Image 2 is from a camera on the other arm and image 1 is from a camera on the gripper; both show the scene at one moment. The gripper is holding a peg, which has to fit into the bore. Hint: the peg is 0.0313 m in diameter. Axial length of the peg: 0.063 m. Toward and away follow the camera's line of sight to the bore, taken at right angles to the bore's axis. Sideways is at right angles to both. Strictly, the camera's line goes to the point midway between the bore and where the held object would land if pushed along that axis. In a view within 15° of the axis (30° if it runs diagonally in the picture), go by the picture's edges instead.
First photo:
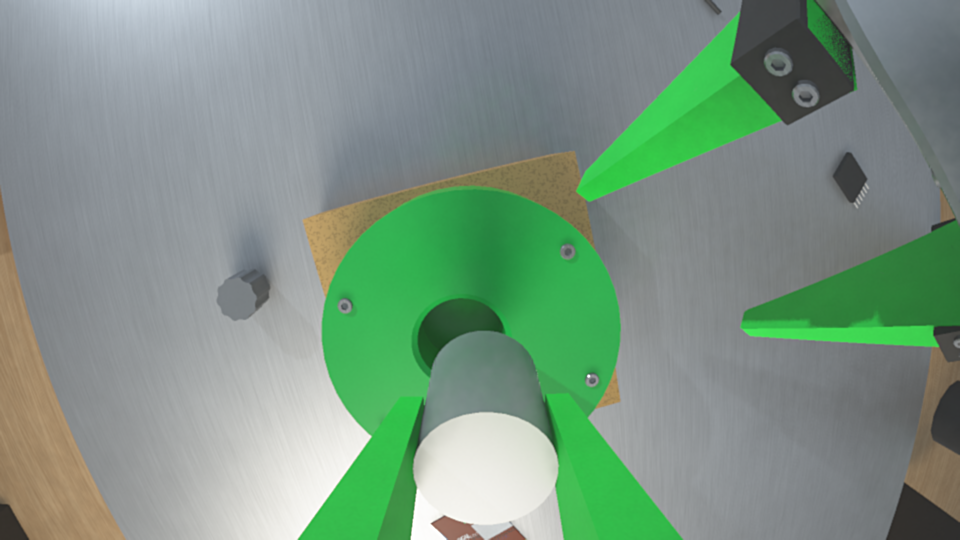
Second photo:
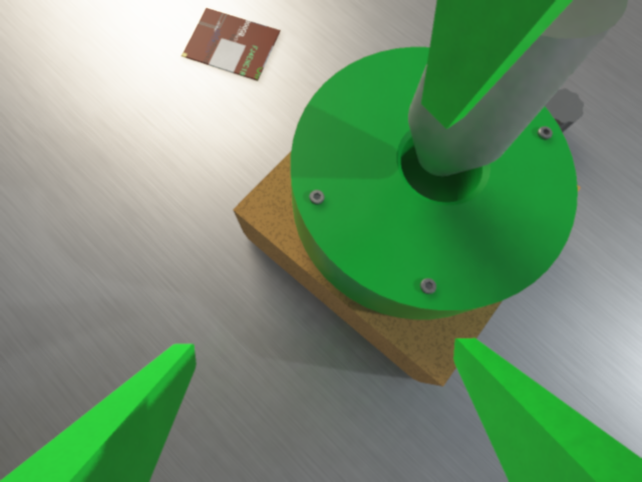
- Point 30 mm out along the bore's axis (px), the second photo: [477, 113]
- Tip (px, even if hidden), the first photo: [483, 353]
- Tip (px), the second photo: [439, 156]
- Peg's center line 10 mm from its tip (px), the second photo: [449, 139]
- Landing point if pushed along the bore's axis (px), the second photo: [429, 171]

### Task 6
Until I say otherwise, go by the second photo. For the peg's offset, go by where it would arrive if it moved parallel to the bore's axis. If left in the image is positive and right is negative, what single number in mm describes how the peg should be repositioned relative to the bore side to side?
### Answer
-2.2 mm

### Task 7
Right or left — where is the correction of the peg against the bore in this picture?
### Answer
Right
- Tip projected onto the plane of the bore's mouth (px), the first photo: [481, 342]
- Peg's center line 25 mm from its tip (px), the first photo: [484, 389]
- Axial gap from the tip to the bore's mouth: 10.8 mm

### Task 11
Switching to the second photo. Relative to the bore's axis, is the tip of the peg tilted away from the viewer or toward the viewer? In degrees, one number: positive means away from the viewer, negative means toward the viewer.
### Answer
-3

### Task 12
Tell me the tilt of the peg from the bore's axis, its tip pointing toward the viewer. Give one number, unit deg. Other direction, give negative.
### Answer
3
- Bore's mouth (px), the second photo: [443, 161]
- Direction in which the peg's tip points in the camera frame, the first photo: [0.00, -0.26, 0.97]
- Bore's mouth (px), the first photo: [461, 343]

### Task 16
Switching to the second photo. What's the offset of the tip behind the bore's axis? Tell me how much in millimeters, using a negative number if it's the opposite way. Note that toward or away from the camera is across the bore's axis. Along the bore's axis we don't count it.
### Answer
-6.7
